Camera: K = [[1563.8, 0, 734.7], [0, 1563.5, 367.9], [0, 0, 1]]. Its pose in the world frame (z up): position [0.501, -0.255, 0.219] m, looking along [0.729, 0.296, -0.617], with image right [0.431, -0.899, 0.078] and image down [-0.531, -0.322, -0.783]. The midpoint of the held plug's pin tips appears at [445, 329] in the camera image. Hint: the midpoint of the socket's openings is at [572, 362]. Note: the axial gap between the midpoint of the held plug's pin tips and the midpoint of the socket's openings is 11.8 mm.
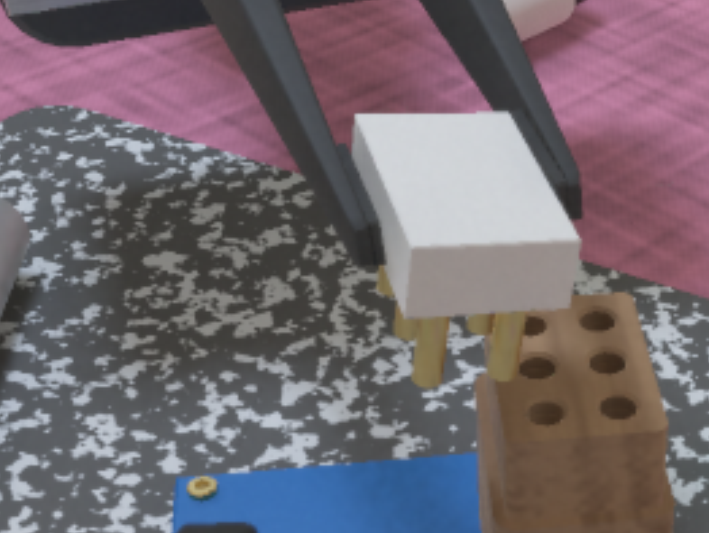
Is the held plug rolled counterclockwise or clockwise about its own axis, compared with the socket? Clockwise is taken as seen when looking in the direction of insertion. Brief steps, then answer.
Across its lower end, its midline runs from [398, 332] to [491, 325]
Matched to the socket, that would run from [396, 327] to [492, 331]
So it's rolled about 10° counterclockwise
So: Counterclockwise
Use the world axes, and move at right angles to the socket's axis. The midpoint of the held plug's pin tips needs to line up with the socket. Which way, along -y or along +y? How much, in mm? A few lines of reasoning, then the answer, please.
Move right ≈ 20.8 mm, along [0.54, -0.84, 0.00]
Move to the far side ≈ 5.8 mm, along [0.84, 0.54, 0.00]
y: 20.8 × -0.84 + 5.8 × 0.54 = -14.3 mm
So: 14.3 mm -y
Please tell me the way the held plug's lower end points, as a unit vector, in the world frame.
[-0.08, 0.11, -0.99]
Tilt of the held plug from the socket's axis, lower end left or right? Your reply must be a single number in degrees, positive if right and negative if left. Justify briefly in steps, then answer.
Lower end at [445, 329]
20 mm back along its center line: [458, 225]
If it were straight, that would be at [440, 224]
The difference has a component of 17.8 px right
At about 6.62 px/mm, that's 17.8 / 6.62 = 2.7 mm
Its upper end leans asin(2.7 / 20) = 8° that way, so its lower end points left
So: -8
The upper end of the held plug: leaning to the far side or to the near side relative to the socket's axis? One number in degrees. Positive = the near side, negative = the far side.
0
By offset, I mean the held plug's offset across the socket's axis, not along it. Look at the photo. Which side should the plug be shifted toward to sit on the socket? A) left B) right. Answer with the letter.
B
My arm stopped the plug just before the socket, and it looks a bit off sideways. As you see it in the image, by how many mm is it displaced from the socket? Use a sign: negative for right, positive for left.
+20.8 mm
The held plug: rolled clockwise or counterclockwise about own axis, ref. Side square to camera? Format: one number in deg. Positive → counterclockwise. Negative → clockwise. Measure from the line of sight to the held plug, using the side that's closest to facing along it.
19
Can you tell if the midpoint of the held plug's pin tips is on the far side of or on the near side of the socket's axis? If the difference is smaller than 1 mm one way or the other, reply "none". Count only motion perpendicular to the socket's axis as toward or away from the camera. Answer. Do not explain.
Near side
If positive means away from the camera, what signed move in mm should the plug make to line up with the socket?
+5.8 mm
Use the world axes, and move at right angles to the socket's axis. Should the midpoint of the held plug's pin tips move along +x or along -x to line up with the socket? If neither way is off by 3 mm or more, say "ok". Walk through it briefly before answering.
Move right ≈ 20.8 mm, along [0.54, -0.84, 0.00]
Move to the far side ≈ 5.8 mm, along [0.84, 0.54, 0.00]
x: 20.8 × 0.54 + 5.8 × 0.84 = 16.1 mm
So: +x
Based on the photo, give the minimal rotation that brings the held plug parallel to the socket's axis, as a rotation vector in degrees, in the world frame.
[-6, -5, 0]
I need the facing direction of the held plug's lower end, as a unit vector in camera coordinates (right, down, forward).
[-0.21, 0.78, 0.59]
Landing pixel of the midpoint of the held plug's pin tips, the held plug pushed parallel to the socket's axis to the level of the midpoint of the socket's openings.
[447, 385]
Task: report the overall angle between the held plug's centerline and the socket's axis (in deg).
8
